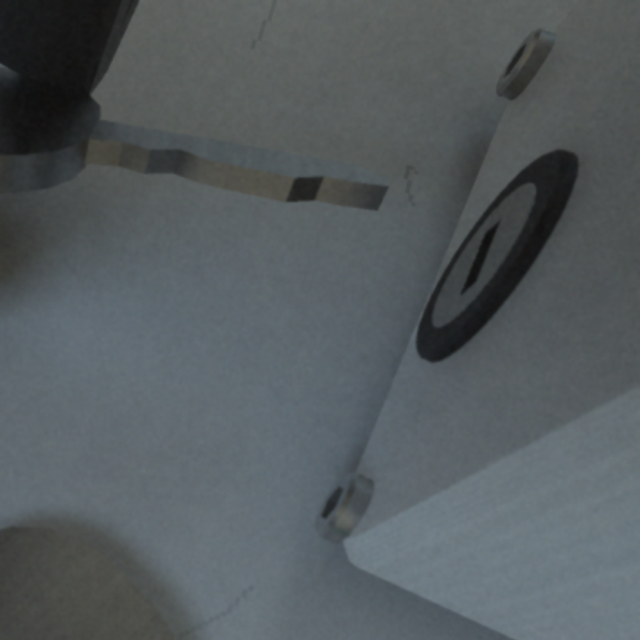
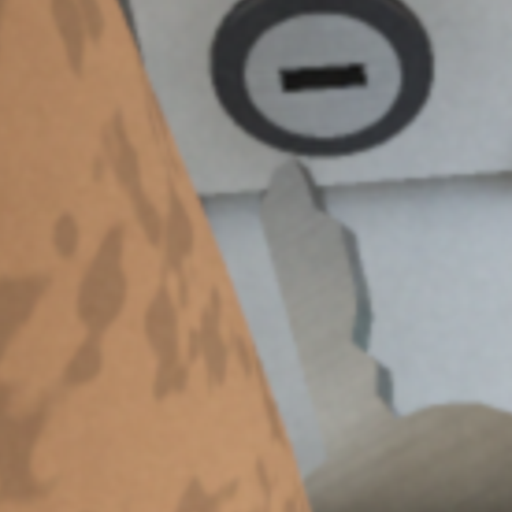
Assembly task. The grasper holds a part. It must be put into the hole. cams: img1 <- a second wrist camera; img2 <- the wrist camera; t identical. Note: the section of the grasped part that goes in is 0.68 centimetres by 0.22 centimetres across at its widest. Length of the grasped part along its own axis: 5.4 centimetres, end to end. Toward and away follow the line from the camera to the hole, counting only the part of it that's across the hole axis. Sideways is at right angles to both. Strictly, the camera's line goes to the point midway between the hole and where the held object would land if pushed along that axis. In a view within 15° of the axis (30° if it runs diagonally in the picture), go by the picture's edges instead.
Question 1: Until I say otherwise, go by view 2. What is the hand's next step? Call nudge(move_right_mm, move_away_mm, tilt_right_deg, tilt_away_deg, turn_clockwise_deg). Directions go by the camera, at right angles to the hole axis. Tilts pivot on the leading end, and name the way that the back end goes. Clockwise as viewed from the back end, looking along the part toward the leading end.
nudge(3.0, -0.8, -11, -3, 30)
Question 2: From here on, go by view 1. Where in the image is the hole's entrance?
(480, 257)
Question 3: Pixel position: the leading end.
(382, 194)
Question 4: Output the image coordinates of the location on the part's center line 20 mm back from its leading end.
(161, 154)
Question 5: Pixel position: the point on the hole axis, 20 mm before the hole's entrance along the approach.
(263, 173)
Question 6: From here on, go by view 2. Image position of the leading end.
(291, 170)
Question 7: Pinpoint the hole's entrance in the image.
(323, 77)
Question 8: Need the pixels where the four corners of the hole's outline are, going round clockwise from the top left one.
(278, 68), (365, 62), (367, 86), (282, 92)
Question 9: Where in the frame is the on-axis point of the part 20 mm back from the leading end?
(352, 371)
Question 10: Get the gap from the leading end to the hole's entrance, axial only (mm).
9.6
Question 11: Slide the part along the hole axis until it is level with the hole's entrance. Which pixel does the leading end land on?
(287, 86)
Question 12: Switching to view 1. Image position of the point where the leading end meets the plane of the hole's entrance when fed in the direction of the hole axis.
(487, 234)
